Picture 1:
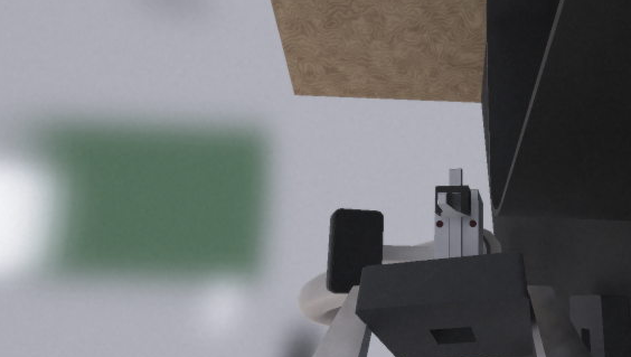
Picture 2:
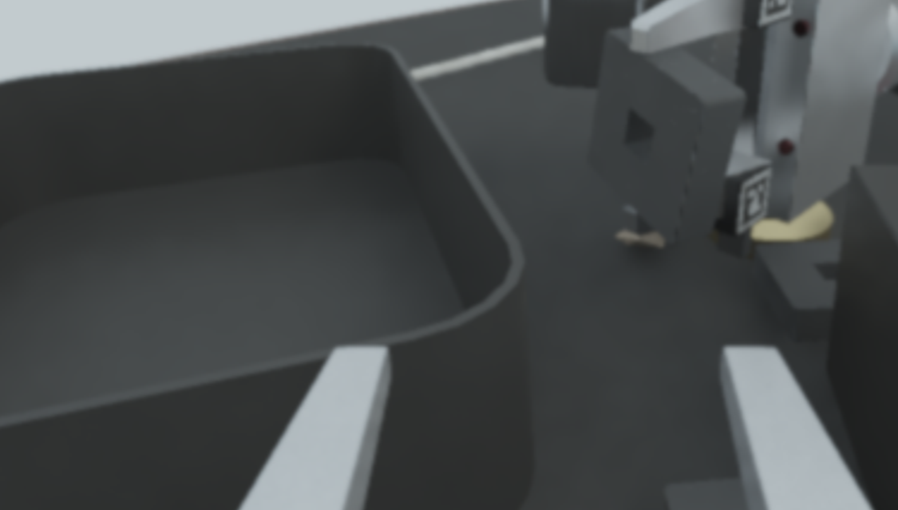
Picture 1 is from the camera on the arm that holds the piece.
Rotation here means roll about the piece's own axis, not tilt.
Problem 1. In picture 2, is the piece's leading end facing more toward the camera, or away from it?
toward

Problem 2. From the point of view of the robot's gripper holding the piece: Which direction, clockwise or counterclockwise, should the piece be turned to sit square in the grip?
clockwise
